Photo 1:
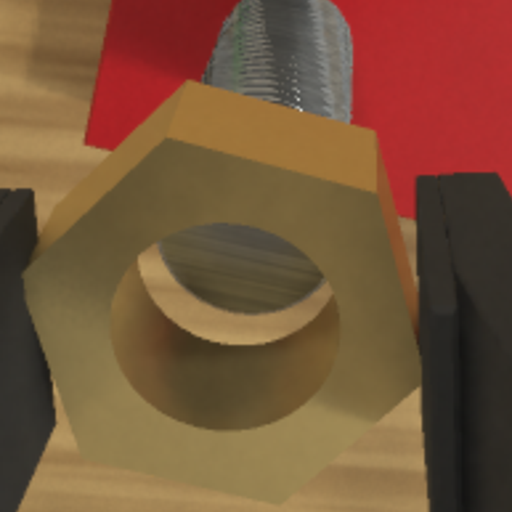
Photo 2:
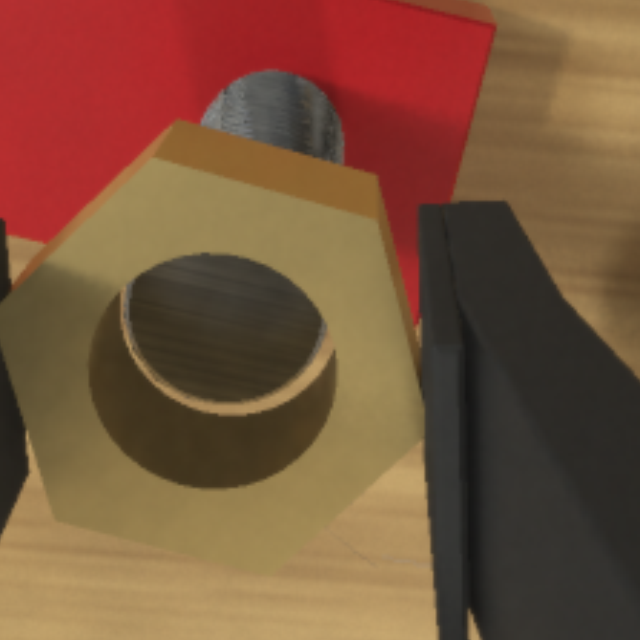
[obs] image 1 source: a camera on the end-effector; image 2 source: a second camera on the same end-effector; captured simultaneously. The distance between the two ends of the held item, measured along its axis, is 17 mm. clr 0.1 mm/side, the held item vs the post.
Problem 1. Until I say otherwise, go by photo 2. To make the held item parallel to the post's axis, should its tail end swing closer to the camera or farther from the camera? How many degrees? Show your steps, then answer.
If it were straight, the held item would be seen about 19° from end-on
It's seen about 18° from end-on
Its tail end leans 19 - 18 = 1° closer to the camera, so its leading end points farther from the camera
=> farther, 1°
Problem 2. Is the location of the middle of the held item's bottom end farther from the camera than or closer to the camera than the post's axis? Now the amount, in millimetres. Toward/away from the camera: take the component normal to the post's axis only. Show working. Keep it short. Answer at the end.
Photo 2: leading end at [230, 310], post at [225, 311]
Photo 1: leading end at [240, 252], post at [249, 230]
Let g be the gap along the axis, d the offset away from photo 2's camera, and s the offset to the right in photo 2
s ≈ 0.4 mm
In photo 2 it looks -0.2 mm out along the axis: 0.33 g + 0.94 d = -0.2
In photo 1 it looks 2.4 mm out along the axis: 0.37 g - 0.93 d - 0.06 s = 2.4
Solving: g = 3.2 mm, d = -1.3 mm
=> closer, 1.3 mm
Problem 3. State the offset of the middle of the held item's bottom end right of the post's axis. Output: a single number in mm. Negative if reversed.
+0.4
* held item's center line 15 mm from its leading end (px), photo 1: [227, 319]
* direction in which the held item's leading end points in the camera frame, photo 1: [-0.04, -0.32, 0.95]
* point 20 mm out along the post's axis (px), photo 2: [204, 390]
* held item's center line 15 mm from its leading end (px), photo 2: [215, 364]
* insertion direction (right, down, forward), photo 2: [-0.03, -0.23, 0.97]
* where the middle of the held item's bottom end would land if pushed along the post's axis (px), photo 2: [233, 299]
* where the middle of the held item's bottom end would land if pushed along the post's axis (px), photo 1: [242, 241]
